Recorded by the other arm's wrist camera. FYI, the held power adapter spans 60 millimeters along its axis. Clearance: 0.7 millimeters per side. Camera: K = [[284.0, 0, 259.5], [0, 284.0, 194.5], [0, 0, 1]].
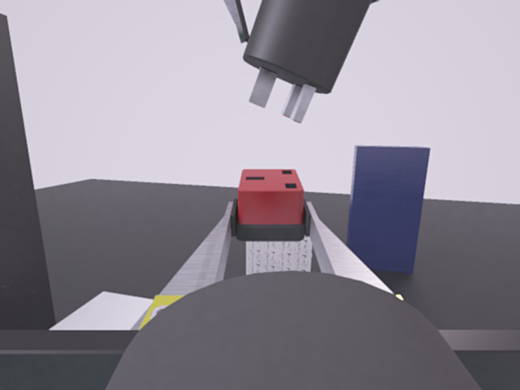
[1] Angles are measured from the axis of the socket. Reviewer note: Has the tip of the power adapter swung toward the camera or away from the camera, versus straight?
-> The tip has swung 3.7° toward the camera.

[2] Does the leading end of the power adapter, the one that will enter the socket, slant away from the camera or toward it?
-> toward
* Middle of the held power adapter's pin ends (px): (271, 111)

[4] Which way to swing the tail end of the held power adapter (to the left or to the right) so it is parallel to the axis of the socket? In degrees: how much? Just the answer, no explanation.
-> 21.4° left

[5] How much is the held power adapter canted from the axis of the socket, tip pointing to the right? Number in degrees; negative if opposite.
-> -21.4
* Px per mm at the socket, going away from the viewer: 0.6
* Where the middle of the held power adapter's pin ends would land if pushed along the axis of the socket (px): (270, 178)
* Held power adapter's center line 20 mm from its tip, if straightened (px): (271, 63)
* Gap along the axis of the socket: 33 mm

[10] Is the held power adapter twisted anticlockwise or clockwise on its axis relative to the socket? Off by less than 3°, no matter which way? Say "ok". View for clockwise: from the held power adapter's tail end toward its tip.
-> Anticlockwise
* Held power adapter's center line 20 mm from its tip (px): (288, 67)
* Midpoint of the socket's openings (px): (269, 178)
